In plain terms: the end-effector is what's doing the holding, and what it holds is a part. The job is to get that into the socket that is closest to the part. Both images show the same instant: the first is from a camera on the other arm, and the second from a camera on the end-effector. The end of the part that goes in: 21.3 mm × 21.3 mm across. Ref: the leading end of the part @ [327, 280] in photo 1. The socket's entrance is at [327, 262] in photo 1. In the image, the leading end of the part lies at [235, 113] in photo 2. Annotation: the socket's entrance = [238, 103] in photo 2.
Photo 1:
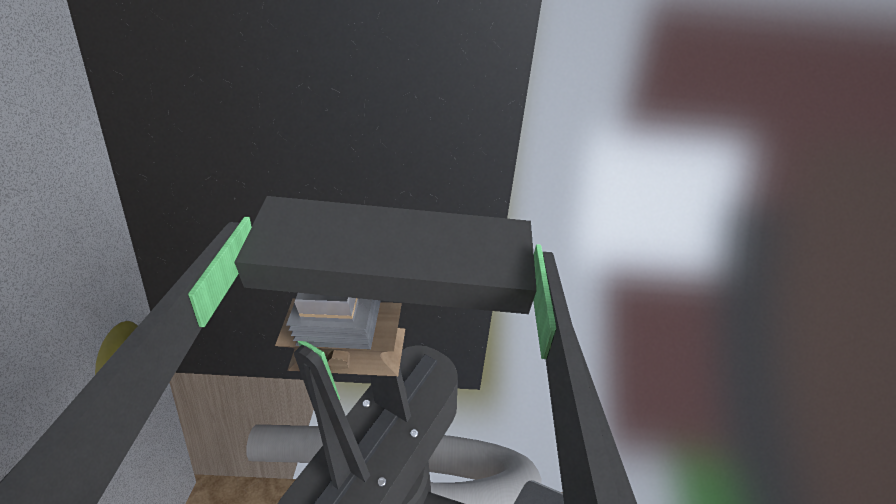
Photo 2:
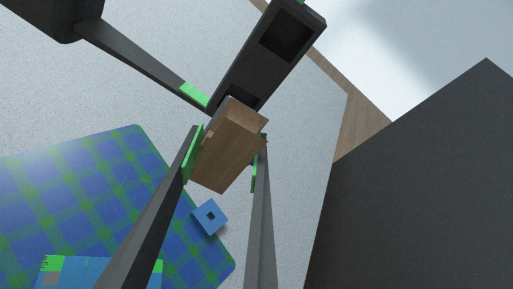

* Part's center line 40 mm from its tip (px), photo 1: [344, 337]
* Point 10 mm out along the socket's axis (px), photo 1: [330, 279]
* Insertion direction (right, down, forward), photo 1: [0.06, -0.68, -0.73]
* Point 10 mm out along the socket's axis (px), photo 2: [236, 111]
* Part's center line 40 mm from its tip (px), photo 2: [226, 149]
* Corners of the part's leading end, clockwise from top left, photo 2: [229, 95], [254, 110], [240, 130], [215, 116]
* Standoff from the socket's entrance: 11.2 mm
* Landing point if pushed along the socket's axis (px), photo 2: [237, 104]
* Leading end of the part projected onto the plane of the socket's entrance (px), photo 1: [324, 262]
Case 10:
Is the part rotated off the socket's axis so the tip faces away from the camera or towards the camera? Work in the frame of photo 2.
Away
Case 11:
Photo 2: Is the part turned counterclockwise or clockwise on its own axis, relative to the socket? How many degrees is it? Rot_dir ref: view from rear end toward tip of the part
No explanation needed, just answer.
0°
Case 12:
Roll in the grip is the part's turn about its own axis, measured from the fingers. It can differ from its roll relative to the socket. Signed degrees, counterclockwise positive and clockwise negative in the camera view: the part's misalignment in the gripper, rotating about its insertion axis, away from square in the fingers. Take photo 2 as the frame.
-28°
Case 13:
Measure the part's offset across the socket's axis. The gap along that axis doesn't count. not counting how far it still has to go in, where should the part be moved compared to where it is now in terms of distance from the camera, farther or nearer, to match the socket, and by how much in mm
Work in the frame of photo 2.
nearer, 1.3 mm
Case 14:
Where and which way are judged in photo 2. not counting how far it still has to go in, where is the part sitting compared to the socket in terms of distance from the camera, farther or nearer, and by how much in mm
farther, 1.3 mm
